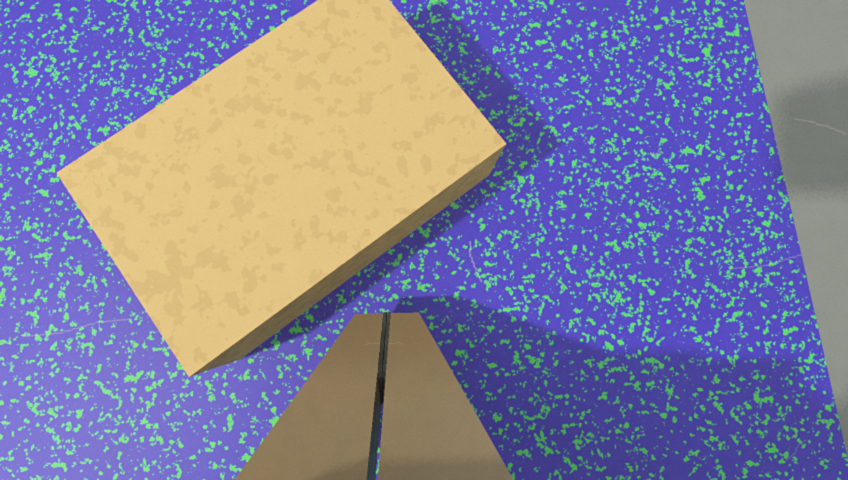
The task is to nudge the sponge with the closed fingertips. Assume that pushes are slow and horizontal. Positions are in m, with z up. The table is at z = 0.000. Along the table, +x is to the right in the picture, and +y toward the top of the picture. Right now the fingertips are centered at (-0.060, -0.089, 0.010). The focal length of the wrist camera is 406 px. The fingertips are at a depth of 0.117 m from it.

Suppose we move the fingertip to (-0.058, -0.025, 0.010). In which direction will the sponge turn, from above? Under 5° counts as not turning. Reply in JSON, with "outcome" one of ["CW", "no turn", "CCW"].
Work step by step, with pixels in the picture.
The push goes from (388, 324) to (397, 114).
In the picture, it goes mostly up.
The center of mass is at (298, 174). Projected to the push's height, it's at (302, 177).
The push's line passes right of the center of mass.
Pushing up, right of the center of mass, turns it counterclockwise.
Answer: {"outcome": "CCW"}

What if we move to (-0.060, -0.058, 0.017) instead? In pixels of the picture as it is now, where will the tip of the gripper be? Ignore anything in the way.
(387, 214)
